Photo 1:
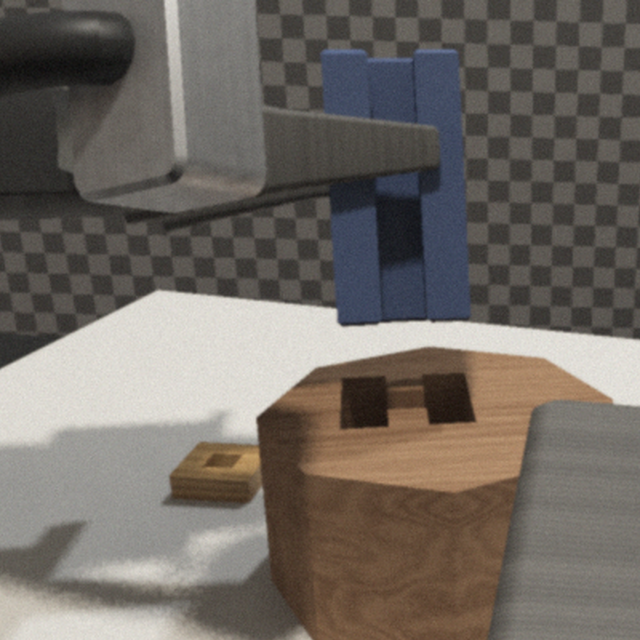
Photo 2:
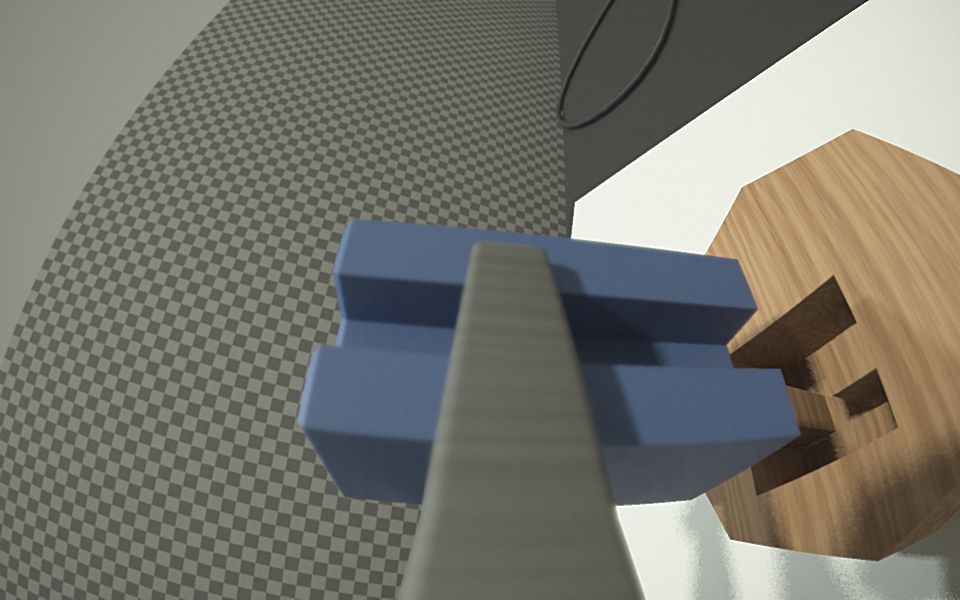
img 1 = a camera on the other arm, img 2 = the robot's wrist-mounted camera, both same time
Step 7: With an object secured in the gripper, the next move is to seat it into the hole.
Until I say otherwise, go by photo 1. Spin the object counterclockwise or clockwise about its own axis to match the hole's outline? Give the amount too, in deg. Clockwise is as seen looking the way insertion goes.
0°
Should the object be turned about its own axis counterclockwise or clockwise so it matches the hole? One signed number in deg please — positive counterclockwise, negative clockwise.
0
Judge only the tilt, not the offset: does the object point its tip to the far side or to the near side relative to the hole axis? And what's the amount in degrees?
near side, 17°
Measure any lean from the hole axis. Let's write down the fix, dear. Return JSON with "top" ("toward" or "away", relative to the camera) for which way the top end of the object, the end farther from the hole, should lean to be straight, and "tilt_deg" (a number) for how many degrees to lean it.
{"top": "toward", "tilt_deg": 17}
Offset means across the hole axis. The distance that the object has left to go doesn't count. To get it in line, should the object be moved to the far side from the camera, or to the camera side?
To the camera side, 6 mm.
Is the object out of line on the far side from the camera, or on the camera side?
On the far side from the camera, 6 mm.
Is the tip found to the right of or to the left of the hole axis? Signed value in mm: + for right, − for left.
0
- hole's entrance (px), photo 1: (406, 399)
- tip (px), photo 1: (403, 321)
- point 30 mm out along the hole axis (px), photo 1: (402, 301)
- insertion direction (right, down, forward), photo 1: [-0.02, 0.92, 0.38]
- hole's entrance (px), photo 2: (800, 388)
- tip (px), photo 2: (723, 388)
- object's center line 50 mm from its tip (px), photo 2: (472, 380)
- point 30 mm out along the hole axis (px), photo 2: (720, 367)
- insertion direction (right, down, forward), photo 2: [0.92, 0.26, 0.30]
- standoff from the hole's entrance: 22 mm
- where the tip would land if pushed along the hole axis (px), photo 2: (779, 400)
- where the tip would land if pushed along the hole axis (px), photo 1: (405, 390)
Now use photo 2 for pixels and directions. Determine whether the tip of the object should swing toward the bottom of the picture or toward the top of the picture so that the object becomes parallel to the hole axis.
down
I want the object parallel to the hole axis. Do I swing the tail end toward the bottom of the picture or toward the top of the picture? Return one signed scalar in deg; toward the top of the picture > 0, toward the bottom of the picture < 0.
11
